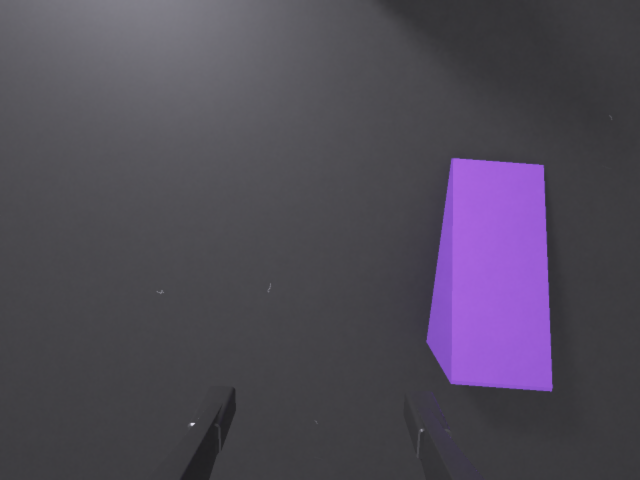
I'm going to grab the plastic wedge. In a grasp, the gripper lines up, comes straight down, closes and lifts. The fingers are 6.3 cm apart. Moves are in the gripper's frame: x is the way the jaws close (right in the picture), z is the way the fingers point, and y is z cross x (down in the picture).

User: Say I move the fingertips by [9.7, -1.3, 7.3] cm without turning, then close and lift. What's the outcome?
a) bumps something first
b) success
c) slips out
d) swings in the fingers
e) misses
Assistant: b
